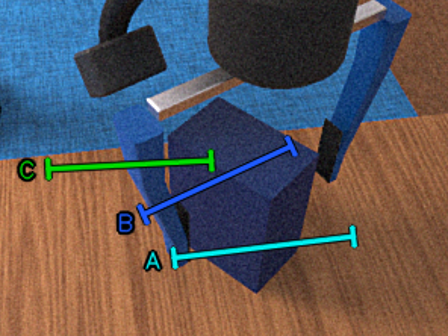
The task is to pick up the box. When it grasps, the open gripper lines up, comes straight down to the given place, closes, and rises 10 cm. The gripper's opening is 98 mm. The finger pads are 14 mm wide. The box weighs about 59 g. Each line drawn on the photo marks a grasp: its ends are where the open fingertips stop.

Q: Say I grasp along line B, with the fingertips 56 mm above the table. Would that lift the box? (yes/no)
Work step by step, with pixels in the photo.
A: Open fingertips: (143, 214) and (291, 146)
Way in: clear.
The fingers overlap it by 29 mm from their tips.
Width at the pads: 47 mm
Once gripped, the pads press on it about 15° from head-on.
Weight: about 59 g
Center of mass: (237, 198), 9 mm horizontally from the middle of where it's gripped
The pads can hold that.
Answer: yes
